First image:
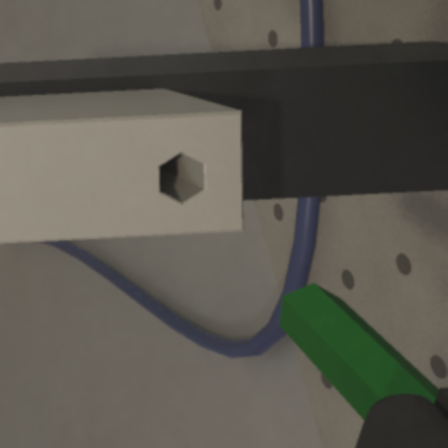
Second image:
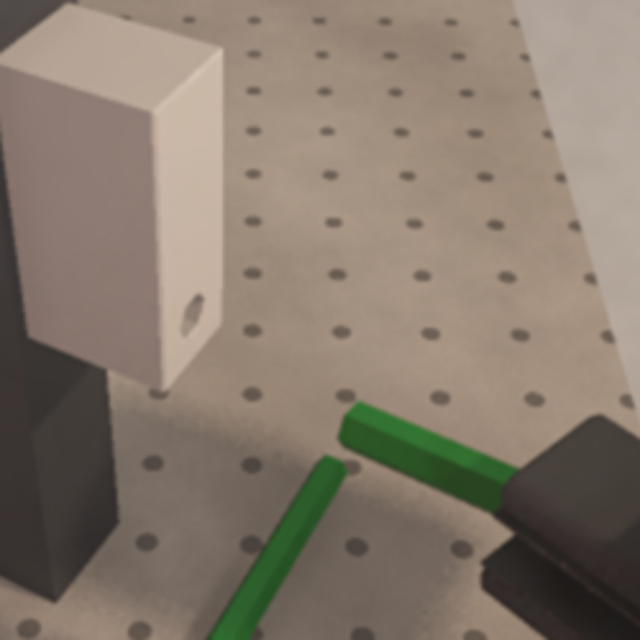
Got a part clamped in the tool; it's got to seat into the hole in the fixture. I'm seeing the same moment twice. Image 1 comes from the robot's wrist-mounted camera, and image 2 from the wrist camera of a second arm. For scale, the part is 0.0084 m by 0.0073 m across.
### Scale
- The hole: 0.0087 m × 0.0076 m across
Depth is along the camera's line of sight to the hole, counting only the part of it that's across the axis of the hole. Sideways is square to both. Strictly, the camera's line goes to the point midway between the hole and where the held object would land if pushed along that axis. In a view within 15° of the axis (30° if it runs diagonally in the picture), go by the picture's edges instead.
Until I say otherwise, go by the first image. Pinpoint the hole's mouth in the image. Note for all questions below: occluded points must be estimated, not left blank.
(182, 178)
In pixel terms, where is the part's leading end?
(309, 312)
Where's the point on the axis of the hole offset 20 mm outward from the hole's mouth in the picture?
(247, 209)
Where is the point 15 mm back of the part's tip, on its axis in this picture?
(374, 378)
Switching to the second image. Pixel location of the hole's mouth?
(193, 316)
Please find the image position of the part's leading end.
(350, 424)
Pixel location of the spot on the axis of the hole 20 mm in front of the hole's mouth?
(295, 355)
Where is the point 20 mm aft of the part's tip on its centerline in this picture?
(462, 473)
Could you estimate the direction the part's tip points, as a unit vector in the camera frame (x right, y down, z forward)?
[-0.78, -0.33, 0.53]
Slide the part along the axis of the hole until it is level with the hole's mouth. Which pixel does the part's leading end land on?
(163, 349)
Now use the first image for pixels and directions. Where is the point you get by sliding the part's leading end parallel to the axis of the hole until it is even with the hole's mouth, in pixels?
(183, 235)
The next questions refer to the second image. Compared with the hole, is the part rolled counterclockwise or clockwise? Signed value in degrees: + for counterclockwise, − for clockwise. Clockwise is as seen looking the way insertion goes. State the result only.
-3
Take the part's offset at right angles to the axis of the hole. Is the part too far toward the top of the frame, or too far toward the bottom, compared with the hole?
Too far toward the bottom
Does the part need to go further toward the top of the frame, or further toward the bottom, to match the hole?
Further toward the top
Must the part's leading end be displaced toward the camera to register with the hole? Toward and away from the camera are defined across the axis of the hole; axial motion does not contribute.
no
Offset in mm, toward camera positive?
6.6 mm
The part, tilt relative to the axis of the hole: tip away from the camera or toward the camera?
away
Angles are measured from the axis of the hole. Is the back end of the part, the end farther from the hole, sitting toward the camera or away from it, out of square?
Toward the camera
